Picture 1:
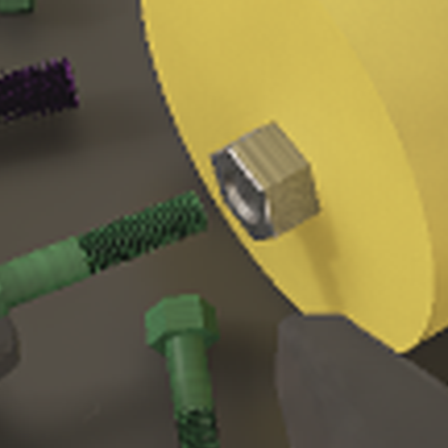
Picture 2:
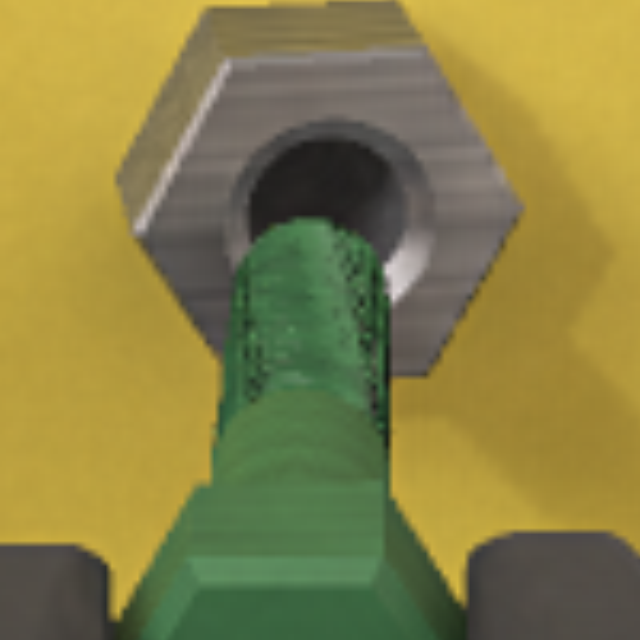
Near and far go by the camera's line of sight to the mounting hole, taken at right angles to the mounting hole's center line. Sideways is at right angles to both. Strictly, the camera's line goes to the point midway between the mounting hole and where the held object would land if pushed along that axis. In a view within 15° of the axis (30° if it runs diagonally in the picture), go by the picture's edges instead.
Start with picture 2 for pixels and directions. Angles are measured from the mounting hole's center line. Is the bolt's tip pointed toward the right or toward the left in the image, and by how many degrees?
Toward the right, 9°

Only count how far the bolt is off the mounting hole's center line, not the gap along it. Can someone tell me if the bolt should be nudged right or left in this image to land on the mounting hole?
It should be nudged right.

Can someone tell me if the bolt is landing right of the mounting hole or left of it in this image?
It's landing left of it.
